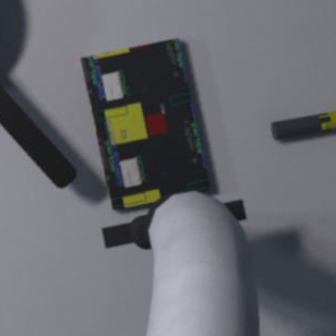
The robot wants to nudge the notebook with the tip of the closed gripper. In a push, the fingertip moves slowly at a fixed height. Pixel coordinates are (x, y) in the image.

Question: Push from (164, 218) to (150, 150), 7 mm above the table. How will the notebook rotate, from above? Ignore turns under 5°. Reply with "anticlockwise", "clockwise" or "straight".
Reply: straight
